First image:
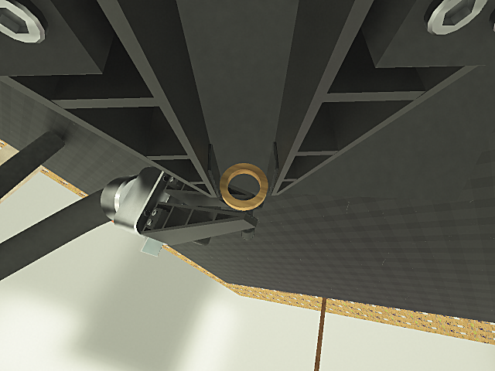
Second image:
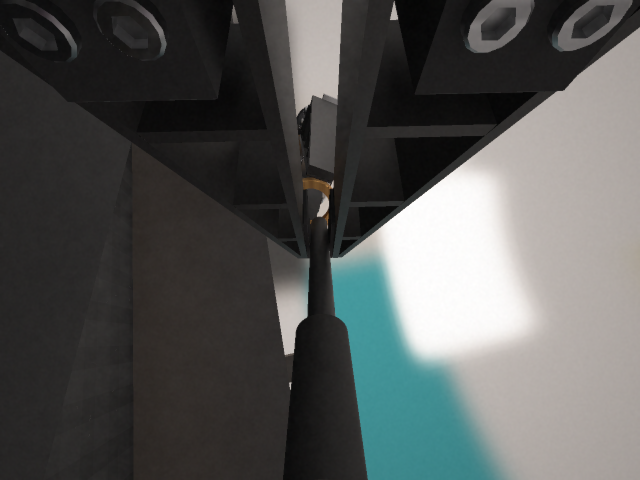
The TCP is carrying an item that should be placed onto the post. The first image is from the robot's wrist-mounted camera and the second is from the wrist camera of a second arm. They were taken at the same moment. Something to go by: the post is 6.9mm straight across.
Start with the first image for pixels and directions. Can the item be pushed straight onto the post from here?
Not yet. Move the item 4.6 mm toward the camera. Then push it straight on.
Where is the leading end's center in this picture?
(243, 188)
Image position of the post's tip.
(248, 203)
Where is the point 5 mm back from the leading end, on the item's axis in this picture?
(243, 184)
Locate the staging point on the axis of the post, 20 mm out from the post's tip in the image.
(248, 190)
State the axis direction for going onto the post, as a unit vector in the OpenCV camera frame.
[0.00, 0.38, 0.92]
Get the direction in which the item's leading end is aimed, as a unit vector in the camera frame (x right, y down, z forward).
[0.00, 0.38, 0.92]
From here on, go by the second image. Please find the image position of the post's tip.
(319, 224)
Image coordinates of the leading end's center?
(310, 206)
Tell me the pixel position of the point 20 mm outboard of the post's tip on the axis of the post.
(318, 207)
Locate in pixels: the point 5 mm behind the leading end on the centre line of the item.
(311, 203)
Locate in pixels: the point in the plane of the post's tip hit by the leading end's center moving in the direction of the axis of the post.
(310, 215)
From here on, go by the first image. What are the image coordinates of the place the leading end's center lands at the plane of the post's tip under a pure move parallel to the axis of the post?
(244, 195)
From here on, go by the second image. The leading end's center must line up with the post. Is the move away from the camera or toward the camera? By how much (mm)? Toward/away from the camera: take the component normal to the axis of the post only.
away, 3.7 mm
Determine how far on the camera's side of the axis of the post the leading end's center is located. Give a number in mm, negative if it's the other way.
+3.7
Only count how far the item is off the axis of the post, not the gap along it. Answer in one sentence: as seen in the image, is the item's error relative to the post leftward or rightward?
Its error is leftward.
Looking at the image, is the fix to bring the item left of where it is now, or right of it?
The fix is to bring it right.
